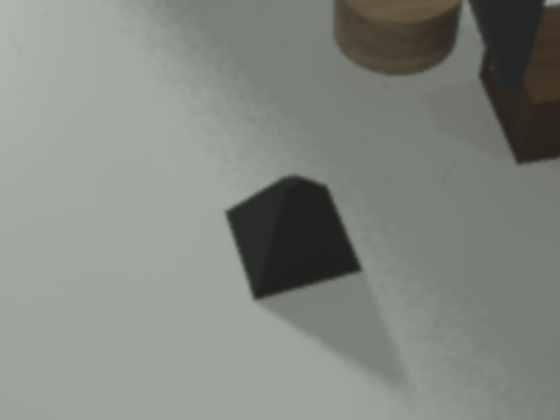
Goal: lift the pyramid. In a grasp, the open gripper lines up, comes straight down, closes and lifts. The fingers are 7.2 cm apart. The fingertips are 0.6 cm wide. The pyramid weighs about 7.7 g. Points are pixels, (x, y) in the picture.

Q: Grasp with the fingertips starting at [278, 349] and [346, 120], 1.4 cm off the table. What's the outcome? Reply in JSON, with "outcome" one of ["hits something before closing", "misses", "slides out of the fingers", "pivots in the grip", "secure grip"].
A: {"outcome": "slides out of the fingers"}
